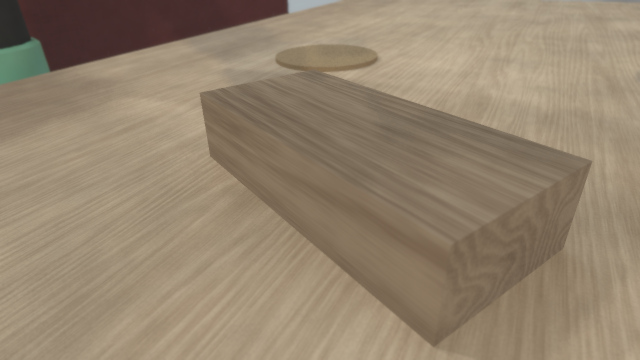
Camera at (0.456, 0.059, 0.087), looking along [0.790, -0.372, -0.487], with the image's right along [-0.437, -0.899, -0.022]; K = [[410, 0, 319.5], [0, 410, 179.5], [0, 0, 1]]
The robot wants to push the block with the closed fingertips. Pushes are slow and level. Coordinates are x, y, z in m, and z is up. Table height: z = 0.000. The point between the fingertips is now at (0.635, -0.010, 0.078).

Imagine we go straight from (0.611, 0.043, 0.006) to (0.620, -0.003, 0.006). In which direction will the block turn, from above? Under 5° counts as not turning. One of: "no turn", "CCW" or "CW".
CW
